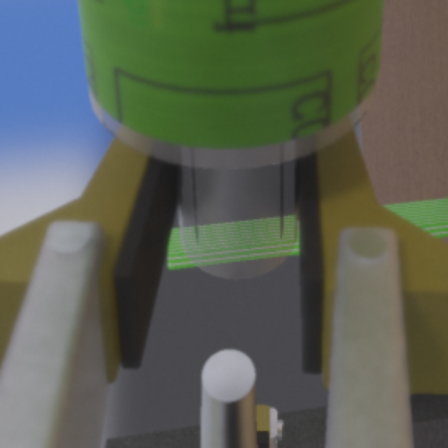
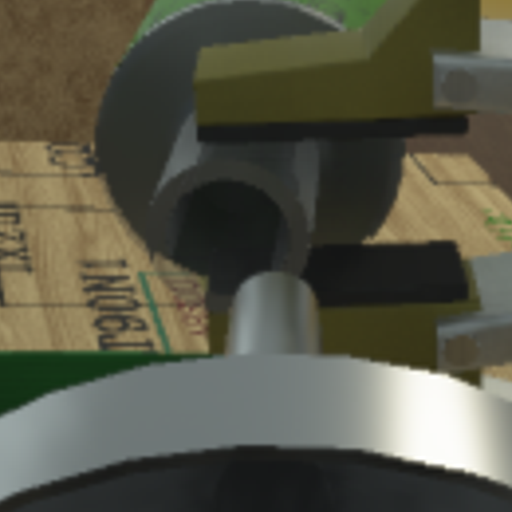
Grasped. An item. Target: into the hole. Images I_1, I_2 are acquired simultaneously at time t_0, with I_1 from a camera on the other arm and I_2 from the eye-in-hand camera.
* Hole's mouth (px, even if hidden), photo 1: (239, 227)
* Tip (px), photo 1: (228, 374)
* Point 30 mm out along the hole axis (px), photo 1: (242, 352)
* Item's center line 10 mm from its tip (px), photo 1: (228, 417)
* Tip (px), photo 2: (274, 311)
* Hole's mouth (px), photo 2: (227, 237)
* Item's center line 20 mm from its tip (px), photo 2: (273, 400)
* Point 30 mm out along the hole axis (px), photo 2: (199, 349)
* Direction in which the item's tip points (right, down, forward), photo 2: [-0.05, -0.25, 0.97]
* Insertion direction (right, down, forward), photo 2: [0.01, -0.27, 0.96]
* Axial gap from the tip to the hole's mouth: 25.0 mm
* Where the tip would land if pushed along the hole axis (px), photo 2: (288, 222)
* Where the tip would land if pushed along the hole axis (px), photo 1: (224, 264)

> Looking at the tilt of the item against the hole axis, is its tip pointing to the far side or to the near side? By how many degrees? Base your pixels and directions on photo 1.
Far side, 4 degrees

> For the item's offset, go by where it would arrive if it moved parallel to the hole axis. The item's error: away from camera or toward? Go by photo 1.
Toward the camera.

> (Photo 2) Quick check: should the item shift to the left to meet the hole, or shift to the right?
It should shift to the left.

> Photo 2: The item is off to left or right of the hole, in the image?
Right
